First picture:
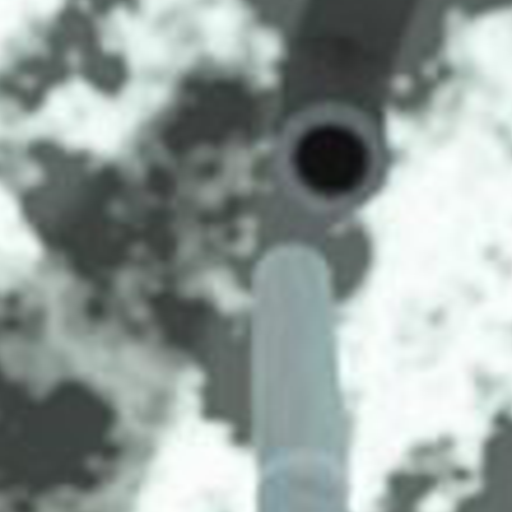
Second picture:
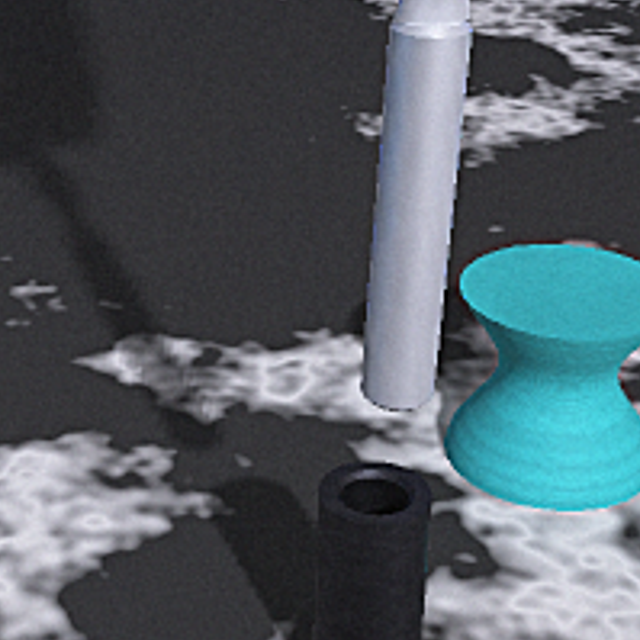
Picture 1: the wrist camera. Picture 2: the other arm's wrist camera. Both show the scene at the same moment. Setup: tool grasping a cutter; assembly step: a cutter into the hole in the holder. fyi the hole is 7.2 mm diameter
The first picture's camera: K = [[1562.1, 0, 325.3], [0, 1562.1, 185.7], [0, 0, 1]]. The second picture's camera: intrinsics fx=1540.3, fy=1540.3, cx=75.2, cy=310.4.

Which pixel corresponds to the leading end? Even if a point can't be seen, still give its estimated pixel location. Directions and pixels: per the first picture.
(291, 276)
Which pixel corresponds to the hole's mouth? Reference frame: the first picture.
(331, 160)
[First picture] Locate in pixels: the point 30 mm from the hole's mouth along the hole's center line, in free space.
(332, 280)
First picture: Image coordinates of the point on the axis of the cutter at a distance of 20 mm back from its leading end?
(297, 376)
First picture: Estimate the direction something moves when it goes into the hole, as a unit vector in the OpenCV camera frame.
[0.00, -0.35, 0.94]
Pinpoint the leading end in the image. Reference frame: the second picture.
(396, 397)
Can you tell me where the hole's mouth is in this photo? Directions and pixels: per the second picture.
(375, 492)
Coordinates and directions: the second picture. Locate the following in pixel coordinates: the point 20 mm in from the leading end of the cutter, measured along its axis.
(413, 209)
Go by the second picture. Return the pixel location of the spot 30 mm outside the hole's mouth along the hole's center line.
(388, 238)
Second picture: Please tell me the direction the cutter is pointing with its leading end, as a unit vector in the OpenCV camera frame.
[0.01, 0.89, 0.45]
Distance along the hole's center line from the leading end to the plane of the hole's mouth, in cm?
1.60 cm
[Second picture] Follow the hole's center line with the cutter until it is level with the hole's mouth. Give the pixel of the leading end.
(388, 530)
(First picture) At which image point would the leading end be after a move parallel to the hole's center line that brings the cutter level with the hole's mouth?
(295, 212)
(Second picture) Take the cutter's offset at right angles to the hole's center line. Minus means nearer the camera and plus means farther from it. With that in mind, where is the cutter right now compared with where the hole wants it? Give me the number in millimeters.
-6.6 mm
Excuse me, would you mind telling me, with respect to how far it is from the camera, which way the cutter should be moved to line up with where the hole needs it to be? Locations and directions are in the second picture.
Farther from the camera
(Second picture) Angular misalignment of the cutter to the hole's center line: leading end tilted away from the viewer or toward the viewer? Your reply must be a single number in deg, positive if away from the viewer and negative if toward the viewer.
-1.6
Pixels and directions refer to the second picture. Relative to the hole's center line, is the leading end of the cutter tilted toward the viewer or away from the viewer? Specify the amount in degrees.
1.6° toward
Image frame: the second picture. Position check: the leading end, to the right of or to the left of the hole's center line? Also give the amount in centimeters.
0.16 cm right
